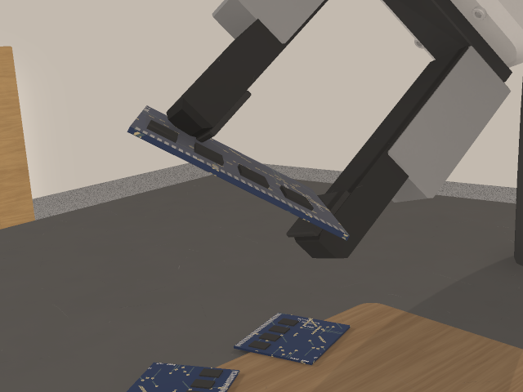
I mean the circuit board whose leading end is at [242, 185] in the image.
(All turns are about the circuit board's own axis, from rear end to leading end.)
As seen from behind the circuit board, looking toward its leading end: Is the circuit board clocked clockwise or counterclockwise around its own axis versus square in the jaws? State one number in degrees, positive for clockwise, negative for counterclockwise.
17
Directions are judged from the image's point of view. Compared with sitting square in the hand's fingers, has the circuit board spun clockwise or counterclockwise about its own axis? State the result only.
Counterclockwise
